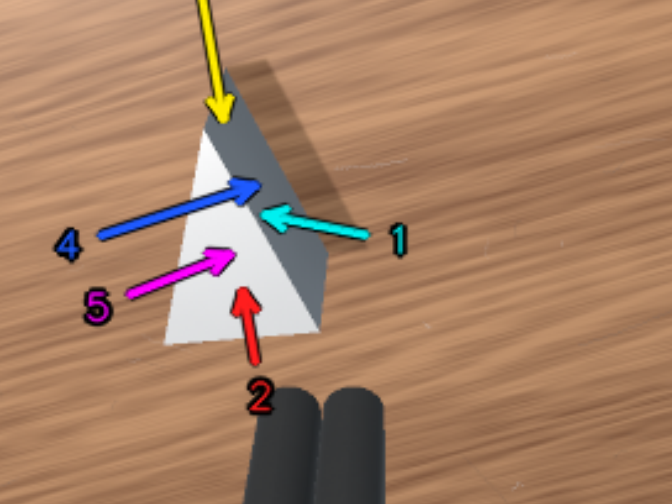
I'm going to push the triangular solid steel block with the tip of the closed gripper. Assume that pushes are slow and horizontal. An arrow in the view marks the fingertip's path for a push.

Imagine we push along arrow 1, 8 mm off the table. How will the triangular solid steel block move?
It slides, and turns clockwise by about 25° (seen from above).
